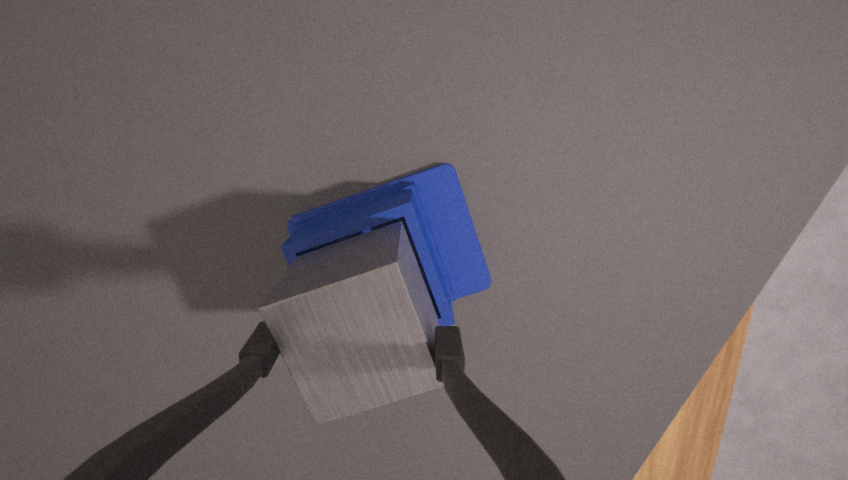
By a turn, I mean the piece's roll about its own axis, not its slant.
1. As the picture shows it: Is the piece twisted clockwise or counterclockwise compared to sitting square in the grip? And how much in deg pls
Counterclockwise, 21°
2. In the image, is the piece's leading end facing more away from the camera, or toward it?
Away
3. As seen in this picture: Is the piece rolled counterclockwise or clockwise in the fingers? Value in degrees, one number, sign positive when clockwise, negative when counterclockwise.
-21
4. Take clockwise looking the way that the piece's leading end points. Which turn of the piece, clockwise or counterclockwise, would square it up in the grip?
Clockwise
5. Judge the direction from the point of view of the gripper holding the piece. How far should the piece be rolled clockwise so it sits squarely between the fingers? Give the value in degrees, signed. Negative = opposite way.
21
